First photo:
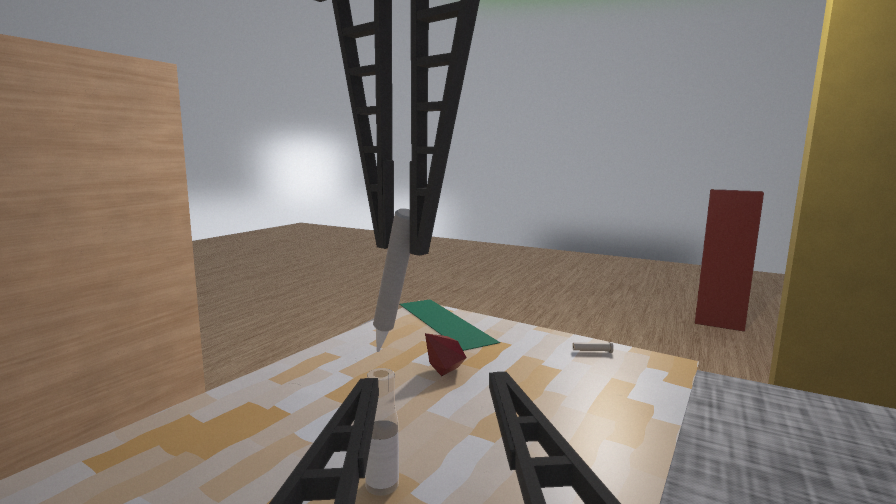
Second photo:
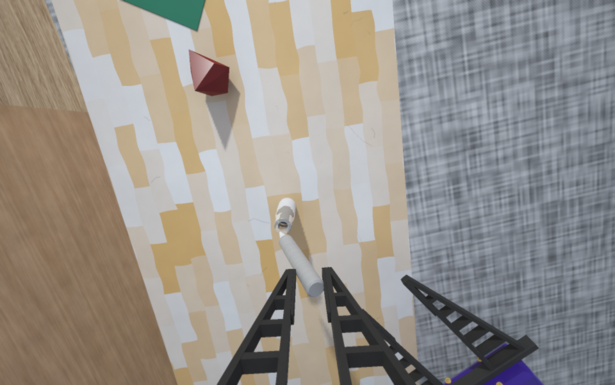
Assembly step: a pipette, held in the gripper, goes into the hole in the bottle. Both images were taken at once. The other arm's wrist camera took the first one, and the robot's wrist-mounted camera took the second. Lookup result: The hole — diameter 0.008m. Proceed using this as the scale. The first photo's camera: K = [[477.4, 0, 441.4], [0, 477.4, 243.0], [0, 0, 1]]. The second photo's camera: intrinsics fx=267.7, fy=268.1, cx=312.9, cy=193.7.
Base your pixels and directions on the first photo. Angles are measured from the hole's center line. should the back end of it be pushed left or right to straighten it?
left
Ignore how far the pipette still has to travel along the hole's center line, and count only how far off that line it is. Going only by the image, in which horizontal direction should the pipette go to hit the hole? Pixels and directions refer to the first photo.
Rightward
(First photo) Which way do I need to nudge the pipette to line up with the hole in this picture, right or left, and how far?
Right, 1.3 mm
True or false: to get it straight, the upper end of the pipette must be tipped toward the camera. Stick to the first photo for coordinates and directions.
False
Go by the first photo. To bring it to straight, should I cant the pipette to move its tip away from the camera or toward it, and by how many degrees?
Tip toward the camera, 16.1°
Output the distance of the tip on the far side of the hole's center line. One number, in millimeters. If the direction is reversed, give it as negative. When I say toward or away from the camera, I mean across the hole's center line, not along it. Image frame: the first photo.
0.4
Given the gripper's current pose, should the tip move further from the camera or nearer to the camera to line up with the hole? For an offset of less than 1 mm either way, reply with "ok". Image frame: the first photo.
ok
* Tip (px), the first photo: (377, 351)
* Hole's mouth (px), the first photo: (380, 373)
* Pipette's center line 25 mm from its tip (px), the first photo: (386, 309)
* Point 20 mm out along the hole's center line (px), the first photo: (380, 335)
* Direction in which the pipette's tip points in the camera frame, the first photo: [-0.22, 0.88, 0.42]
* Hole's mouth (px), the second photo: (282, 226)
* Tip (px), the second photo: (280, 232)
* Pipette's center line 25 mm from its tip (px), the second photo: (289, 246)
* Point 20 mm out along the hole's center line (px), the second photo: (280, 235)
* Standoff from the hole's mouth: 11.9 mm
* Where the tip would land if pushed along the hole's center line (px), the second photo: (281, 227)
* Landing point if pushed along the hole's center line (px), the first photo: (378, 373)
